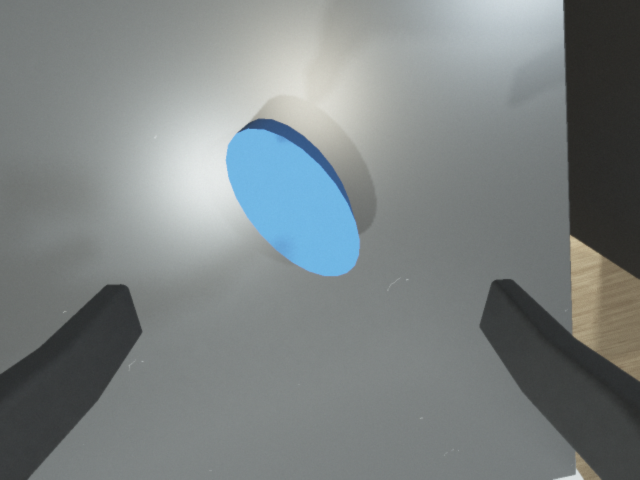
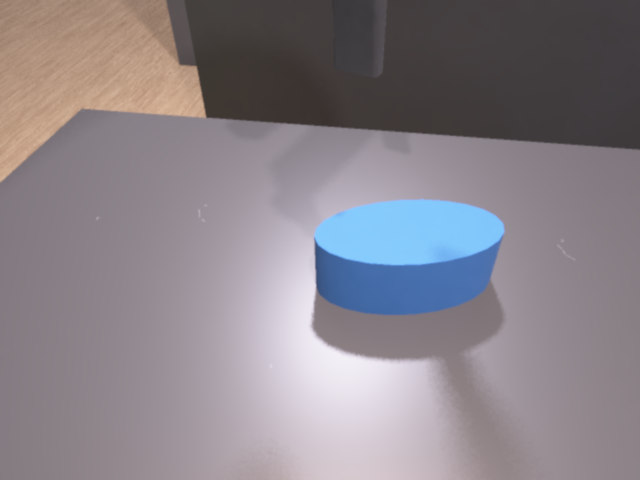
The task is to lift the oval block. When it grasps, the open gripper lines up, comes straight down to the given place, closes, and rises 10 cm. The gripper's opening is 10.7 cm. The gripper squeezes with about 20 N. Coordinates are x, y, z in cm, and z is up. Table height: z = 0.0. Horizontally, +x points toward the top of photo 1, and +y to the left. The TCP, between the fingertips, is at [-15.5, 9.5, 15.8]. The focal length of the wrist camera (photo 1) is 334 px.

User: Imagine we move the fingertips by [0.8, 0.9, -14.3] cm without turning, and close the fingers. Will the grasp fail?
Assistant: No.

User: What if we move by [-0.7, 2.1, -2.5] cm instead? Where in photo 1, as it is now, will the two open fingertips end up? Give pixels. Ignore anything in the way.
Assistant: [115, 283] and [396, 279]

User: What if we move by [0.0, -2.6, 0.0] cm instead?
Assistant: [222, 309] and [568, 304]

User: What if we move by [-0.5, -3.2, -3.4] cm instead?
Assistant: [258, 263] and [521, 260]

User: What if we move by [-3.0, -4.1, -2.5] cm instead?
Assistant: [281, 327] and [538, 323]

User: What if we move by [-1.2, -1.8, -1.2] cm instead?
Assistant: [211, 315] and [511, 310]

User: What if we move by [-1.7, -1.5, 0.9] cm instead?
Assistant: [184, 374] and [532, 368]

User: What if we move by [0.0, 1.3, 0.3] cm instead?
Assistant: [87, 318] and [448, 312]
